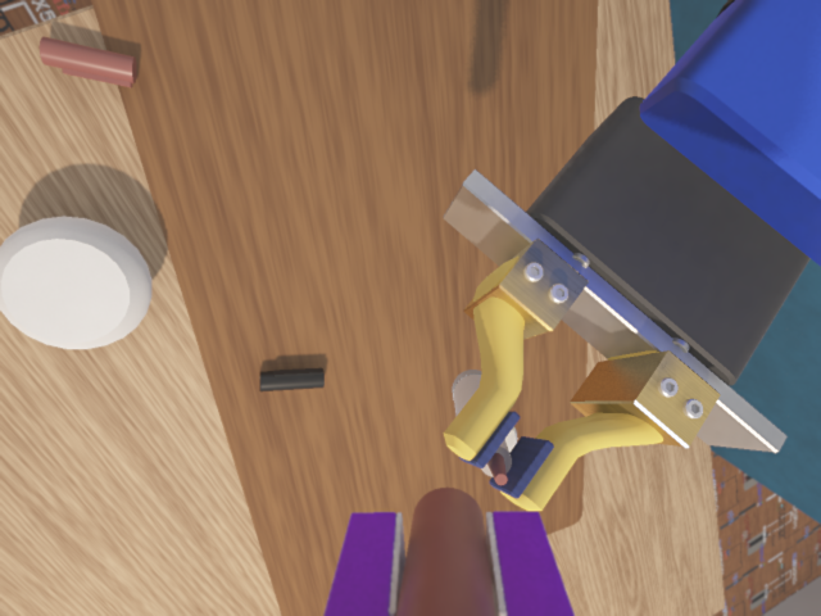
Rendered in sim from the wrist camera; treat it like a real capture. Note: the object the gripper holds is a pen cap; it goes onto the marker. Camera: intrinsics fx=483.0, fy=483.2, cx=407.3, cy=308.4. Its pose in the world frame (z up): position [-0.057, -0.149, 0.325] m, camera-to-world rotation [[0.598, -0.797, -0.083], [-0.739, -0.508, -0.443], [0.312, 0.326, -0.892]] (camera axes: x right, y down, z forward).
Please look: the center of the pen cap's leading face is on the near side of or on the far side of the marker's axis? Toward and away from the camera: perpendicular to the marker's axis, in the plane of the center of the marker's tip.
Near side
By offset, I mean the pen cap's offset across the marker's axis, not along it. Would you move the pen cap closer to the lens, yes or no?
No
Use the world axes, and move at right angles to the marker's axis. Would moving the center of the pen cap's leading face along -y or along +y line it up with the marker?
-y
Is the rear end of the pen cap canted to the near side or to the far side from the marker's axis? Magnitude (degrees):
0°
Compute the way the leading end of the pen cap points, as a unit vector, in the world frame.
[0.03, -0.47, -0.88]
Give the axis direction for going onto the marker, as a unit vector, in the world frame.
[0.01, -0.45, -0.89]
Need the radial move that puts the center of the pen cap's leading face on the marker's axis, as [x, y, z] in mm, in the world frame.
[5.7, -10.9, 5.5]
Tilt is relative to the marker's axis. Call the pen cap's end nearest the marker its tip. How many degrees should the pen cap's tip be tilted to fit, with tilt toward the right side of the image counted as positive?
-2°
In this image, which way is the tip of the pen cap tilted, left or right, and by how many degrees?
Right, 2 degrees
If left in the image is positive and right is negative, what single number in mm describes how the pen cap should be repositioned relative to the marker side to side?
-12.4 mm
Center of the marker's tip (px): (501, 479)
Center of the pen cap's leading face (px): (448, 521)
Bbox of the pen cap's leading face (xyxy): [412, 486, 483, 555]
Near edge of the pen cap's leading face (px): (441, 487)
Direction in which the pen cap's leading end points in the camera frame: [0.09, -0.07, 0.99]
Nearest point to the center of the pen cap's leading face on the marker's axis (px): (519, 537)
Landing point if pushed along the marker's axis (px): (445, 467)
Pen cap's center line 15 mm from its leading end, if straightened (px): (450, 570)
